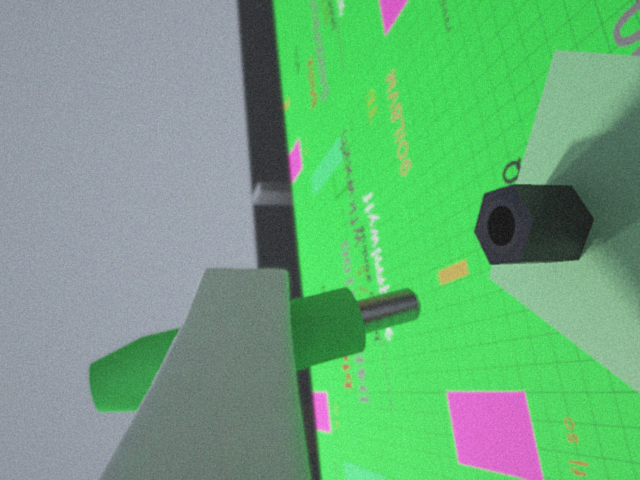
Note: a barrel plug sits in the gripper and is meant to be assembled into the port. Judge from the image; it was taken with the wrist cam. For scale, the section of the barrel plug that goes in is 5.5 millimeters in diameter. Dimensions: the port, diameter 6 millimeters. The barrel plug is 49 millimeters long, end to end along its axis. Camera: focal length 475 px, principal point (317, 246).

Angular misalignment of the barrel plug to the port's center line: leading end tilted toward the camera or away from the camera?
toward
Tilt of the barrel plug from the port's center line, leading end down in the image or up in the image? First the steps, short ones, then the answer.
Leading end at (415, 302)
30 mm back along its center line: (233, 350)
If it were straight, that would be at (230, 314)
The difference has a component of 38.4 px down in the image
At about 6.91 px/mm, that's 38.4 / 6.91 = 5.6 mm
Its tail end leans asin(5.6 / 30) = 11° that way, so its leading end points up in the image
Final answer: up
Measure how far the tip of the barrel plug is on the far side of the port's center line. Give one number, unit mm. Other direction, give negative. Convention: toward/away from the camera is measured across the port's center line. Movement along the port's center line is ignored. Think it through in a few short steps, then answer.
Leading end at (415, 302), port at (501, 225)
Gap along the axis ≈ 8.9 mm
Pushed straight in, it lands at (461, 299)
Its miss has a component of 43.5 px away from the camera
Scale that way ≈ 4.03 px/mm
Offset = 43.5 / 4.03 = 10.8 mm
Final answer: 10.8
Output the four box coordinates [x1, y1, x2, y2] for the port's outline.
[487, 205, 515, 246]
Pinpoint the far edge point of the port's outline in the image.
(487, 227)
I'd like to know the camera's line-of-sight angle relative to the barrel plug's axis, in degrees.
66 degrees
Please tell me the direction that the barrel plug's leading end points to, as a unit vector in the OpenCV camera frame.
[0.95, -0.21, 0.24]
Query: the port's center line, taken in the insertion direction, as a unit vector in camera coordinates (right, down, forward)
[0.95, -0.02, 0.32]
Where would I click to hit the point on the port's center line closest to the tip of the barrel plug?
(450, 226)
